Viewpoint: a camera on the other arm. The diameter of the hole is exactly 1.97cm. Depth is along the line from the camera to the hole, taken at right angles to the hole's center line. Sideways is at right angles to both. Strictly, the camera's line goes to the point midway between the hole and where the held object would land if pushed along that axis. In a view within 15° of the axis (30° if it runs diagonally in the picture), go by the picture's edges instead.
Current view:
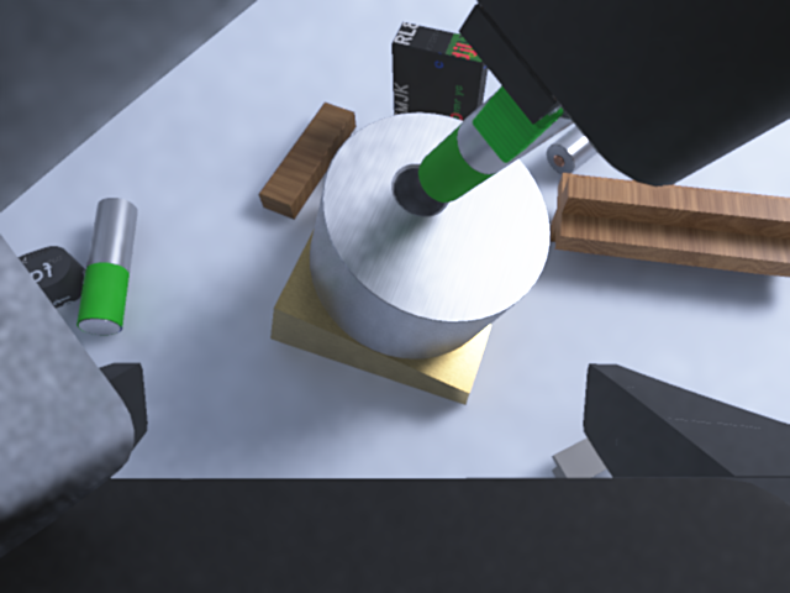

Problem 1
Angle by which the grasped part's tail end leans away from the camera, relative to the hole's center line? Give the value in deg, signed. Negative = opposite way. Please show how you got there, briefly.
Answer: Tip at [442, 176]
20 mm back along its center line: [471, 154]
If it were straight, that would be at [462, 140]
The difference has a component of 6.4 px towards the camera
At about 2.54 px/mm, that's 6.4 / 2.54 = 2.5 mm
Its tail end leans asin(2.5 / 20) = 7° that way, so its tip points away from the camera
Answer: -7
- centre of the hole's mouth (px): [421, 189]
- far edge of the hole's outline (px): [431, 170]
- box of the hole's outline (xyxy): [394, 166, 447, 214]
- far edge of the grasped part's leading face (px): [454, 156]
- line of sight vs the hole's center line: 36°
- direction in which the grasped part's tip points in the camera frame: [-0.36, 0.15, 0.92]
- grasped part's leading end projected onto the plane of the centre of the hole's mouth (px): [434, 192]
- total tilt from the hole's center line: 14°
